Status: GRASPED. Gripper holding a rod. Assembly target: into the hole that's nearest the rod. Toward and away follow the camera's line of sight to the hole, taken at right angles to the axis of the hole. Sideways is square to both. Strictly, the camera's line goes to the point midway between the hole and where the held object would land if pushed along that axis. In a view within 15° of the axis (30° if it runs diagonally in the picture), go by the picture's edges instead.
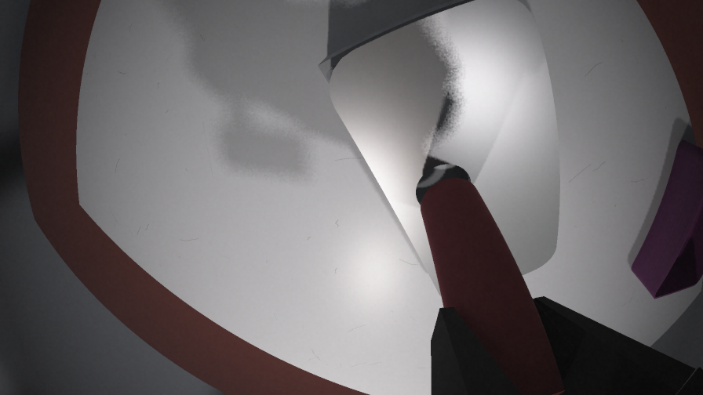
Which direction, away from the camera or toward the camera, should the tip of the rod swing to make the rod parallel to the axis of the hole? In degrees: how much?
0 degrees
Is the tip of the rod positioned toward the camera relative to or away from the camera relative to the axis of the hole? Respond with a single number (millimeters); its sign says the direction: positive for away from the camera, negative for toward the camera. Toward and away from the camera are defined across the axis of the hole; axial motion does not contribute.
0.0
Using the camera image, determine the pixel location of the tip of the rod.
(450, 204)
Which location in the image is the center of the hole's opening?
(444, 189)
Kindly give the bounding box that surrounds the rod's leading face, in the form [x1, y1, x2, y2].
[420, 178, 478, 227]
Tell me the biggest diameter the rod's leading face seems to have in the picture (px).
60 px
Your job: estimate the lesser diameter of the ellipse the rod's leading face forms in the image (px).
46 px
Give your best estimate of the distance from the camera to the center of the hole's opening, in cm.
13.6 cm
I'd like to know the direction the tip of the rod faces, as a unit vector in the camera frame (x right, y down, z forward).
[0.03, -0.58, 0.81]
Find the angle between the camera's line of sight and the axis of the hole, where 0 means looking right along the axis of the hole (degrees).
38 degrees
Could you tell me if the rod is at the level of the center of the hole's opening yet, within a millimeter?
no
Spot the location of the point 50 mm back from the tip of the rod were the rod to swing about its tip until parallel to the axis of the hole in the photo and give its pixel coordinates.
(483, 293)
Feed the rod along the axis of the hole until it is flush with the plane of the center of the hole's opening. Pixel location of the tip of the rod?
(444, 189)
